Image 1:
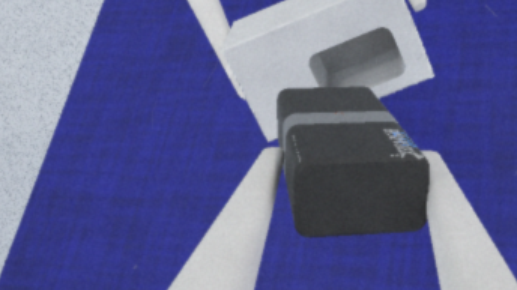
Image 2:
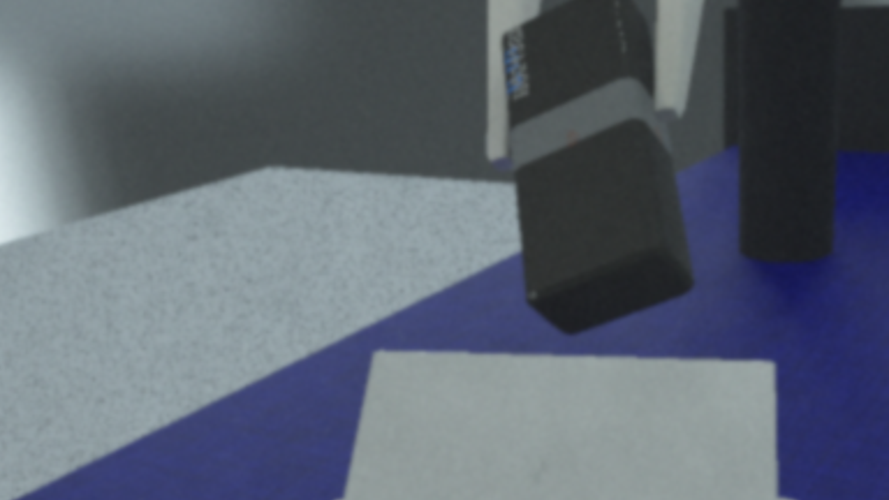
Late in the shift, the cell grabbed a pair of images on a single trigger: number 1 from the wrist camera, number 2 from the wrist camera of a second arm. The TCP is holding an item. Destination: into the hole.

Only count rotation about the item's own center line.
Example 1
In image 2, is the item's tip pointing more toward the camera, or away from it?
toward
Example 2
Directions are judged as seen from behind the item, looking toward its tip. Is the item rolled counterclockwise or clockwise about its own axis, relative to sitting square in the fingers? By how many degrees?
counterclockwise, 1°
